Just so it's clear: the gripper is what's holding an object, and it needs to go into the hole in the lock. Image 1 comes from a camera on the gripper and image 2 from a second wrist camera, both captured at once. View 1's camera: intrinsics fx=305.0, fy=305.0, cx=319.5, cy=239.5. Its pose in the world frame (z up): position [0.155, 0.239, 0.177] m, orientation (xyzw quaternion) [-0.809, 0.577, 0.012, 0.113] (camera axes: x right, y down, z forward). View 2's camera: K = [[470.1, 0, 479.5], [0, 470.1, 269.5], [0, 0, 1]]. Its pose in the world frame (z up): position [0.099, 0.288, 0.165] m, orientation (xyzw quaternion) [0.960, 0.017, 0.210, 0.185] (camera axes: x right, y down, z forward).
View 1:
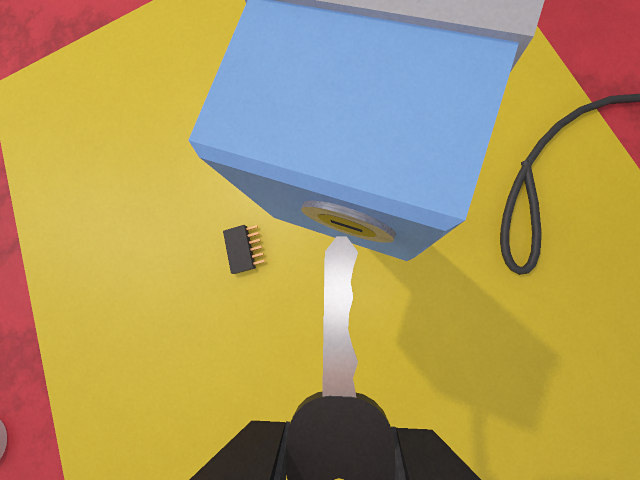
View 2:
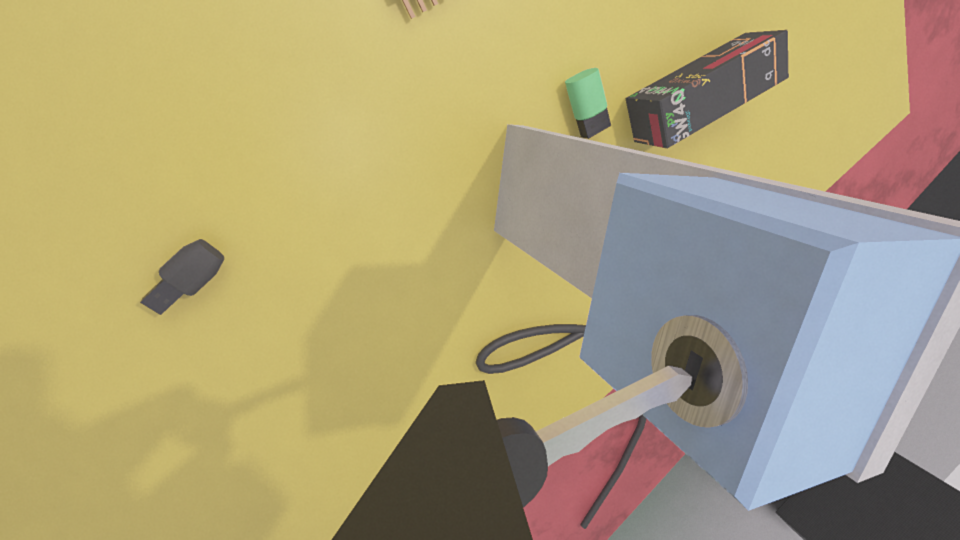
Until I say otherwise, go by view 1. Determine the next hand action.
Tilt the object's tail end 18 degrees to the left and 2 degrees further from the camera, pivoting on its tip. Roll it 5 degrees anticlockwise, as seen from its tail end. Move the object 0.12 cm further from the camera. Then guide it straight in.
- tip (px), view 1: [341, 237]
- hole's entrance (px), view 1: [346, 225]
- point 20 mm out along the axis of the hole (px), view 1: [313, 322]
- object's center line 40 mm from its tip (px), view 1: [339, 463]
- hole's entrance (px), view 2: [692, 370]
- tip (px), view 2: [686, 376]
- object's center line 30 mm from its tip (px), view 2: [533, 454]
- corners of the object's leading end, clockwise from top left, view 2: [681, 368], [691, 376], [690, 384], [680, 376]
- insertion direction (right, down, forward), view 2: [0.91, -0.04, 0.41]
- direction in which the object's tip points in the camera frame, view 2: [0.90, -0.34, 0.27]
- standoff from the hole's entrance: 0.27 cm
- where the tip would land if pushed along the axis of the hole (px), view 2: [697, 374]
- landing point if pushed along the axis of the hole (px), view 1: [346, 224]
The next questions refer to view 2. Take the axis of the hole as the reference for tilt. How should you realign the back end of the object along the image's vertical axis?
Tilt it up
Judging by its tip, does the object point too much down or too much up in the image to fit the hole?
up
